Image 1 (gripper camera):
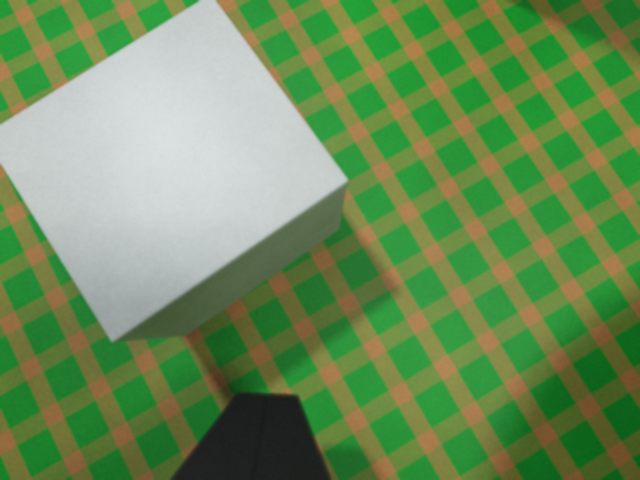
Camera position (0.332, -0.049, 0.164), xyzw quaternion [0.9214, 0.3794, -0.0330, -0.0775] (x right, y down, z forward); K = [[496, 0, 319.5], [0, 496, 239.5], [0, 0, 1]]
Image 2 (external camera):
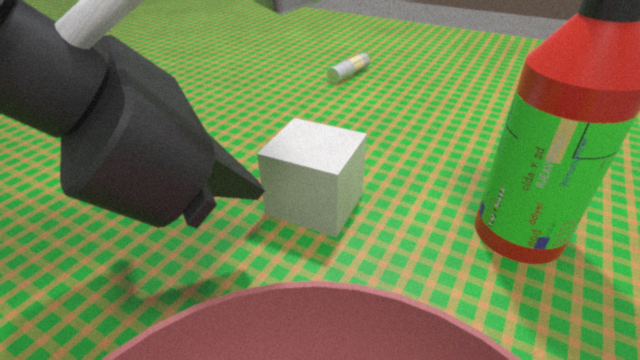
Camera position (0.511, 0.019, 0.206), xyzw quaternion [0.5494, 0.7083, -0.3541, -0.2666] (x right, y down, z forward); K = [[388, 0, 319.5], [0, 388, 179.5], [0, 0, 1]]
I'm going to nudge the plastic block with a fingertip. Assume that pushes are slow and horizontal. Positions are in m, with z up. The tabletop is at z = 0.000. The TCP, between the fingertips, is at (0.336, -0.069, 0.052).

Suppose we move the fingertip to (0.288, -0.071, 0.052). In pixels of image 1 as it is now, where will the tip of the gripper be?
(115, 252)

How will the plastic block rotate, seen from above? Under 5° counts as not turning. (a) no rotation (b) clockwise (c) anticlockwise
b
